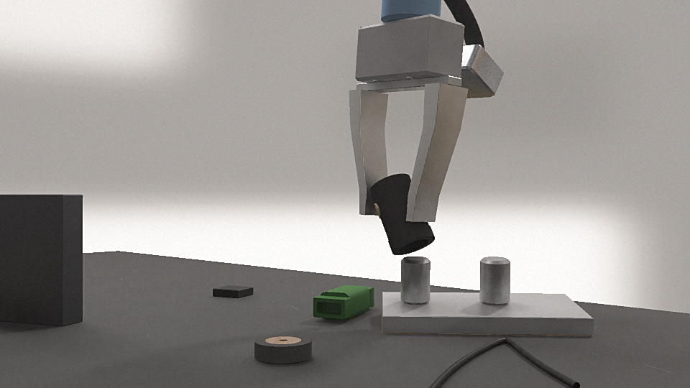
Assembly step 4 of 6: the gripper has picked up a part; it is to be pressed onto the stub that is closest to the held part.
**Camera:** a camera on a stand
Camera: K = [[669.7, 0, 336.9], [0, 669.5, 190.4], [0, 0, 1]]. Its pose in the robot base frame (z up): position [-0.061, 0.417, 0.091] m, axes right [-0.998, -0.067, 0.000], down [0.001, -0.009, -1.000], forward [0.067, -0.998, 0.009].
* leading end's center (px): [413, 246]
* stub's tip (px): [415, 258]
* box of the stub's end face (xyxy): [403, 256, 427, 260]
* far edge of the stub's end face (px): [415, 256]
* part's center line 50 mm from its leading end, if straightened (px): [414, 175]
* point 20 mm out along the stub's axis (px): [415, 230]
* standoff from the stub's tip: 9.2 mm
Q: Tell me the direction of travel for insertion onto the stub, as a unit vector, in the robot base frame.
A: [0.00, -0.09, -1.00]
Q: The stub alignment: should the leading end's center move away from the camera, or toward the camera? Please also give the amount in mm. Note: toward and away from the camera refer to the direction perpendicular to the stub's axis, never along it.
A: Can't tell exactly from this view: probably between 8.0 mm toward and 8.0 mm away. A closer look or another angle would help.
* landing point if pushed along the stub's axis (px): [413, 258]
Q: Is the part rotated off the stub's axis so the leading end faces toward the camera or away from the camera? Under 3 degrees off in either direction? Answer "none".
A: toward
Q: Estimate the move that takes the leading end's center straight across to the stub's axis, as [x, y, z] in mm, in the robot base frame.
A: [-1.3, -2.5, 0.2]
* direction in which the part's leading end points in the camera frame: [0.31, 0.88, -0.37]
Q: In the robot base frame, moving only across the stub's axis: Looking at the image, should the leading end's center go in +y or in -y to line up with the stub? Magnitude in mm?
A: Hard to tell from this view: probably between 14.0 mm -y and 2.0 mm +y. A closer look or another angle would help.
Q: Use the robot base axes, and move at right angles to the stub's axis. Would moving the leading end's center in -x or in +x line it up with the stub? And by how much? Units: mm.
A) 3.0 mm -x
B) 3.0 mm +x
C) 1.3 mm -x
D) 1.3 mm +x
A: C
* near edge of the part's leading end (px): [410, 240]
